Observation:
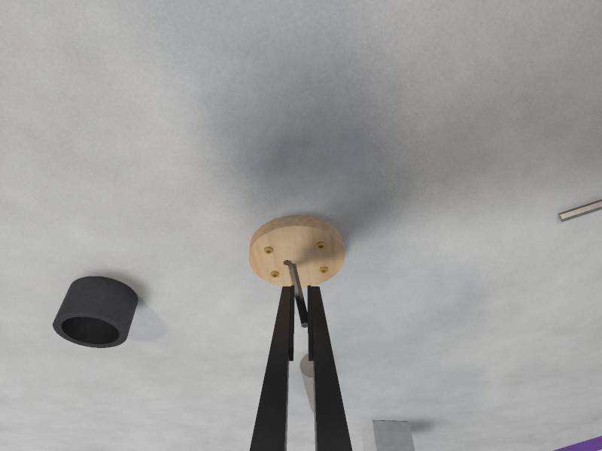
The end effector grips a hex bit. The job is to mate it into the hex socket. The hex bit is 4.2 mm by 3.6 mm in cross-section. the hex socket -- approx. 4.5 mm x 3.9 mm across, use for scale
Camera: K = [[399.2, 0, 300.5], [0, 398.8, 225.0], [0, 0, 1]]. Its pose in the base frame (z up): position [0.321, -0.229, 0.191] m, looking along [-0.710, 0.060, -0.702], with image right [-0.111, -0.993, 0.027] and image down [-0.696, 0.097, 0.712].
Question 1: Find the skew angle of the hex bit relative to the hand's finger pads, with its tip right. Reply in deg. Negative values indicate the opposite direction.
-11
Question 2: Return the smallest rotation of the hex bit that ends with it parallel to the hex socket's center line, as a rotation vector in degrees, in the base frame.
[-9, -1, 0]
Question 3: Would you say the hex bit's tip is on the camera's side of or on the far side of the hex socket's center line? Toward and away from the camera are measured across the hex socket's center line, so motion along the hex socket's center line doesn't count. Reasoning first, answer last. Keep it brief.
Tip at x=291, y=265, hex socket at x=287, y=262
Gap along the axis ≈ 0.4 mm
Pushed straight in, it lands at x=291, y=264
Its miss has a component of 2.2 px away from the camera
Scale that way ≈ 1.32 px/mm
Offset = 2.2 / 1.32 = 1.7 mm
Final answer: far side
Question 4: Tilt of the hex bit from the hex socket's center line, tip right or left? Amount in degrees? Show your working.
Tip at x=291, y=265
30 mm back along its center line: x=304, y=318
If it were straight, that would be at x=292, y=320
The difference has a component of 11.4 px right
At about 2.35 px/mm, that's 11.4 / 2.35 = 4.9 mm
Its back end leans asin(4.9 / 30) = 9° that way, so its tip points left
Final answer: left, 9°
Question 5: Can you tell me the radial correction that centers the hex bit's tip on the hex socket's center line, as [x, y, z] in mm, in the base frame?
[1.9, 1.8, 0.0]
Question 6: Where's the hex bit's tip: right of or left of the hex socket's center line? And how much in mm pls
right, 2.1 mm
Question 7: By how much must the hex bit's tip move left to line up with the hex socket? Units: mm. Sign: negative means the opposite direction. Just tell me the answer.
2.1
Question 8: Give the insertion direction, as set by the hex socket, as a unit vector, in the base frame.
[0.00, 0.00, -1.00]
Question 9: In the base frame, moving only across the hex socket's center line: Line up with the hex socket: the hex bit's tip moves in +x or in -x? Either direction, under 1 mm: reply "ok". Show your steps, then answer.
Move right ≈ -2.1 mm, along [-0.12, -0.99, 0.00]
Move away from the camera ≈ -1.7 mm, along [-0.99, 0.12, 0.00]
x: -2.1 × -0.12 + -1.7 × -0.99 = 1.9 mm
Final answer: +x
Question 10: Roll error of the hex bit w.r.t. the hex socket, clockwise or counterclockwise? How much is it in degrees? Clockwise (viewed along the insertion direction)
Can't tell exactly from this view: somewhere between 34° clockwise and 8° counterclockwise. A closer look or another angle would help.
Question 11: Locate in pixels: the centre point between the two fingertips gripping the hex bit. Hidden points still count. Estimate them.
x=300, y=291
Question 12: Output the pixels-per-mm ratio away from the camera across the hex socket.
1.3
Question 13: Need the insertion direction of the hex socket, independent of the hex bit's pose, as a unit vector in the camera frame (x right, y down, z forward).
[-0.03, -0.71, 0.70]
